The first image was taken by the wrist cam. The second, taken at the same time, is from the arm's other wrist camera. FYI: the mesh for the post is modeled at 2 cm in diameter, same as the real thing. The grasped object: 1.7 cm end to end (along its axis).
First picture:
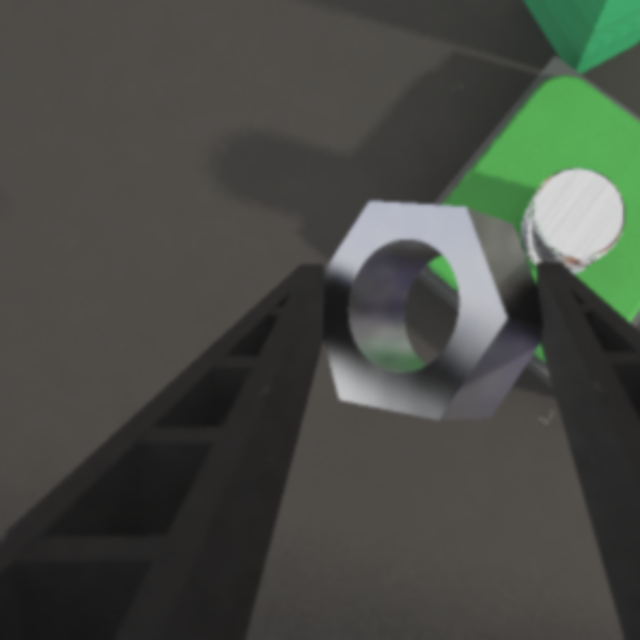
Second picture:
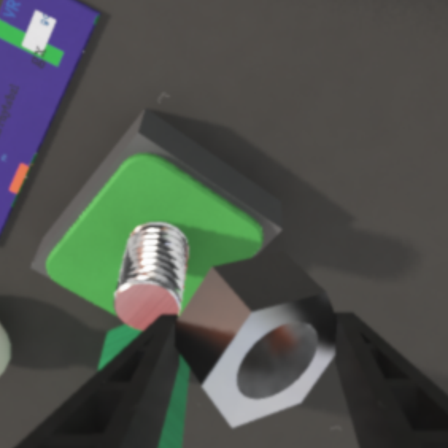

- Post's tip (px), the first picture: (580,211)
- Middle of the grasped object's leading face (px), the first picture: (454,312)
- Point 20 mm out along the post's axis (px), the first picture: (596,191)
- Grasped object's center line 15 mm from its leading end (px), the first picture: (408,305)
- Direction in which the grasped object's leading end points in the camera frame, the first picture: [0.51, 0.25, 0.82]
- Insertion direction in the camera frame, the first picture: [0.00, 0.28, 0.96]
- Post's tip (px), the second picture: (146,307)
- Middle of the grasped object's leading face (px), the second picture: (239,314)
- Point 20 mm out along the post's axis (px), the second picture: (136,359)
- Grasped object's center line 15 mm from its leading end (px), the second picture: (273,355)
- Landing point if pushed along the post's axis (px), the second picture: (240,242)
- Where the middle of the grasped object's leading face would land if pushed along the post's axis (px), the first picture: (451,324)

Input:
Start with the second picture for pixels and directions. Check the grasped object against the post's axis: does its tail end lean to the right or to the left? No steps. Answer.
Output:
Right

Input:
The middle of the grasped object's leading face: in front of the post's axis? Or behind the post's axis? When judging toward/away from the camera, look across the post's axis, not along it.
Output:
In front

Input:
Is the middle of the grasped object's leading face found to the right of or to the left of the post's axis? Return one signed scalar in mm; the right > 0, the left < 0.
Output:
24
